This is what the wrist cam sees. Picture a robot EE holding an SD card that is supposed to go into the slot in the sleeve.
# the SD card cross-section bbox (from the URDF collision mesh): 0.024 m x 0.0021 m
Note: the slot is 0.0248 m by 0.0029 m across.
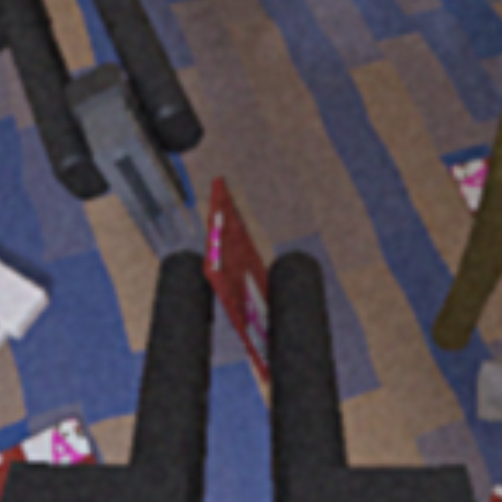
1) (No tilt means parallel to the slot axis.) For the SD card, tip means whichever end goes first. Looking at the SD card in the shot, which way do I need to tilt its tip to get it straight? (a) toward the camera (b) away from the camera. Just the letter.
a

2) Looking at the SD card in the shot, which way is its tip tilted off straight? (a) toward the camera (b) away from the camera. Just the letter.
b

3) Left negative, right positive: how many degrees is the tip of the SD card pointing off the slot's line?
13°

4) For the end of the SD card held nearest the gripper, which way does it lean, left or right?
left

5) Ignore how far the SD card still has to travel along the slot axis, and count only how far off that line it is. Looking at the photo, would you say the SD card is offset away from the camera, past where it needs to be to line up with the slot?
Yes

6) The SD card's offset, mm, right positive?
14.1 mm

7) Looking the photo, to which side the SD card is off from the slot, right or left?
Right

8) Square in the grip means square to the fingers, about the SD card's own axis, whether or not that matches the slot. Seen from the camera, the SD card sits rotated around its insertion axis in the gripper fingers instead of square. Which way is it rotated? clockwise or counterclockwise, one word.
counterclockwise

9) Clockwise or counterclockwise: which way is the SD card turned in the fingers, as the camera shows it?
counterclockwise

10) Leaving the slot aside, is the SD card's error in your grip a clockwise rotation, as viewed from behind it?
No
